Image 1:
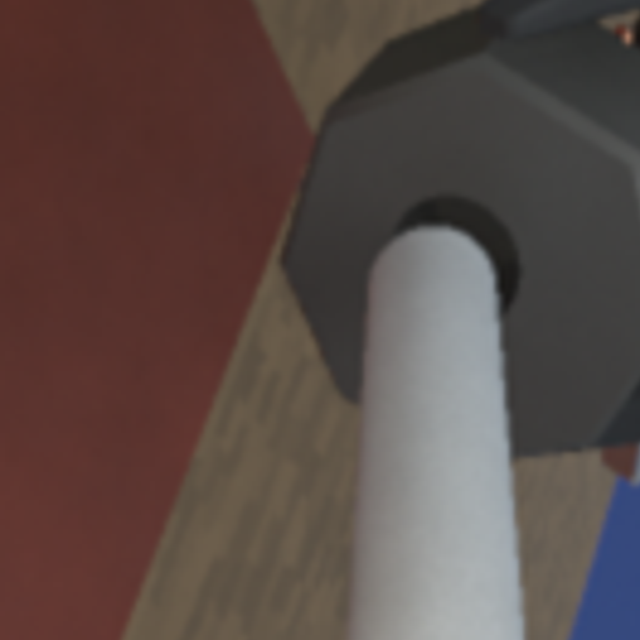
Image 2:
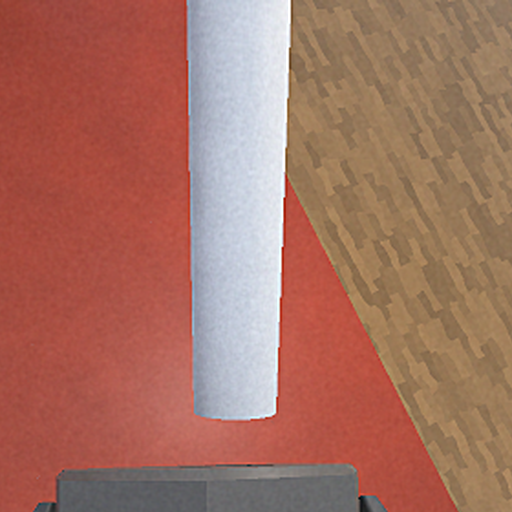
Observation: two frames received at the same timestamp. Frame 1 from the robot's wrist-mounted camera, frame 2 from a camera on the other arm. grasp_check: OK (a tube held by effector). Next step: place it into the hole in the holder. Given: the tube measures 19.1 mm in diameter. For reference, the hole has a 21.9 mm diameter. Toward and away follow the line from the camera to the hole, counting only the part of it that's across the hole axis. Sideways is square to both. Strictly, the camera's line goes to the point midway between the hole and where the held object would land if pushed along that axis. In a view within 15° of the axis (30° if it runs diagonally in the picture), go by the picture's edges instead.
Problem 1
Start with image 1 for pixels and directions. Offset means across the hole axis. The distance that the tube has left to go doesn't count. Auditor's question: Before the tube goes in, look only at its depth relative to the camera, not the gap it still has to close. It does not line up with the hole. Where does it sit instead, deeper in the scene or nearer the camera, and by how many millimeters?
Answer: Nearer the camera, 2.2 mm
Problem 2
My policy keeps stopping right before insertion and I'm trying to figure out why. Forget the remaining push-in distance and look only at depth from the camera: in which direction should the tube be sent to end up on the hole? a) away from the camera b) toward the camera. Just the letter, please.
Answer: a
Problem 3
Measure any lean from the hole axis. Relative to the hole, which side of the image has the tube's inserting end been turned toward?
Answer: Left
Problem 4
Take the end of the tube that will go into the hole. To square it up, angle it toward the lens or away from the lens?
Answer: Toward the lens
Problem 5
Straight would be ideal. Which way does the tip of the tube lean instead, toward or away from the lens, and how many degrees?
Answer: Away from the lens, 9°
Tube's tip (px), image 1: (431, 291)
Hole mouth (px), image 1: (453, 266)
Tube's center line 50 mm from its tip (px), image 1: (433, 499)
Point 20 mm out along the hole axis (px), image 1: (415, 331)
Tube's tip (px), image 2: (234, 411)
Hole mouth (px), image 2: (225, 465)
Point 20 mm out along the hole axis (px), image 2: (223, 381)
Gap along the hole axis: 12.7 mm
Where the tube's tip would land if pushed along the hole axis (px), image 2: (235, 465)
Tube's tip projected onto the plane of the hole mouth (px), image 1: (455, 252)
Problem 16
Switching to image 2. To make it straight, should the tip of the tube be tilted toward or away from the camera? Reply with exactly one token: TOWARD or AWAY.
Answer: TOWARD
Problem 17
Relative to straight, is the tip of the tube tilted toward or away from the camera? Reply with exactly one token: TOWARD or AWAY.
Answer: AWAY
